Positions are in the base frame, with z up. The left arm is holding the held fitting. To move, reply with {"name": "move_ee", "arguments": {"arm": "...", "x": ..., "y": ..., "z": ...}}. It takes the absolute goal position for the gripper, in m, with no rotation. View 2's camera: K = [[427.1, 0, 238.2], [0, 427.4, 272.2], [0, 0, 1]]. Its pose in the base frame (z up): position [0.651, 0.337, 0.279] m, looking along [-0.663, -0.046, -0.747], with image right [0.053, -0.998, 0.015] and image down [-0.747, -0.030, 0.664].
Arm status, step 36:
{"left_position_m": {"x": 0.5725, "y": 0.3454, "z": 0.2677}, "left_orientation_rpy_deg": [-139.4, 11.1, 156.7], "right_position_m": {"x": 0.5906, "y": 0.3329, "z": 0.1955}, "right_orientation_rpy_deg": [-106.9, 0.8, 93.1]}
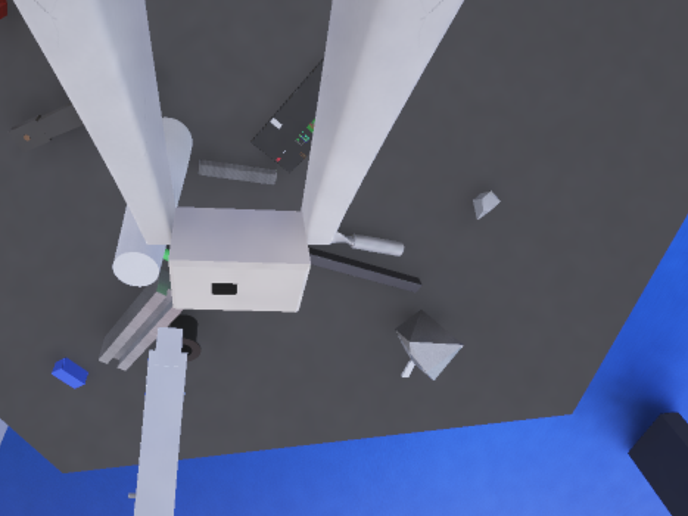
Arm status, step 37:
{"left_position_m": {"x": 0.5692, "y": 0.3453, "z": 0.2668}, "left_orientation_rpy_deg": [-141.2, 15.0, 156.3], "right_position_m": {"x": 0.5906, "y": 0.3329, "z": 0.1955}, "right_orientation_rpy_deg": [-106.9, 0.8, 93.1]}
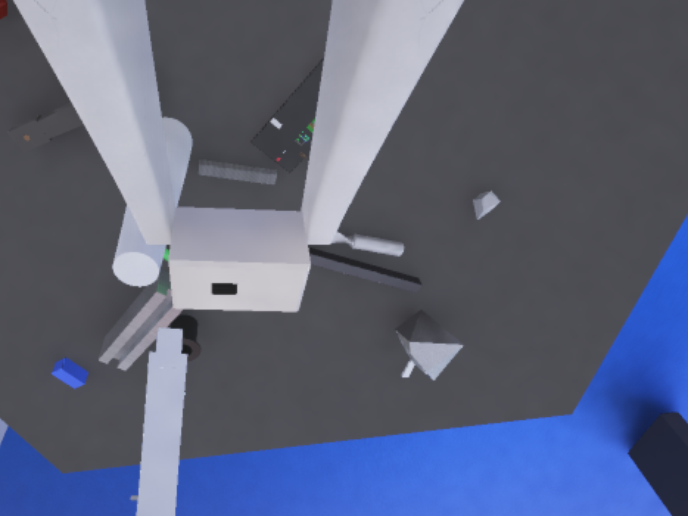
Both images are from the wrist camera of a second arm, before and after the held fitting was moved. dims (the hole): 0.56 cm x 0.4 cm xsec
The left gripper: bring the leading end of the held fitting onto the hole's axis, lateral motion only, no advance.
{"name": "move_ee", "arguments": {"arm": "left", "x": 0.5708, "y": 0.3343, "z": 0.2670}}

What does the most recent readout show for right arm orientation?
[-106.9, 0.8, 93.1]

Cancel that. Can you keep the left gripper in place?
{"name": "move_ee", "arguments": {"arm": "left", "x": 0.5692, "y": 0.3453, "z": 0.2668}}
